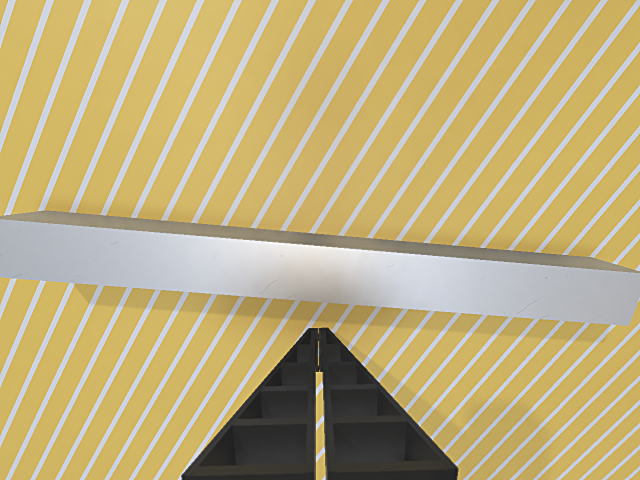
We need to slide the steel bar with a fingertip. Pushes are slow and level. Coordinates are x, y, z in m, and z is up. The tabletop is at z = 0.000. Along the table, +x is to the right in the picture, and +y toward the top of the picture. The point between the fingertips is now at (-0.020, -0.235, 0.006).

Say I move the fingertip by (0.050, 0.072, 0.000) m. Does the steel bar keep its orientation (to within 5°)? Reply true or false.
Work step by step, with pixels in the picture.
The push goes from (318, 336) to (423, 198).
In the picture, it goes mostly up.
The center of mass is at (326, 266). Projected to the push's height, it's at (326, 261).
The push's line passes right of the center of mass.
Pushing up, right of the center of mass, turns it counterclockwise.
Answer: false

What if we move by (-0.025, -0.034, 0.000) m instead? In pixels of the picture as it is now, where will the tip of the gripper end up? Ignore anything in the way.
(273, 391)

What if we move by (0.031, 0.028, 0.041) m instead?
(406, 331)

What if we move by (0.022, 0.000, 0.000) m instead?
(359, 336)
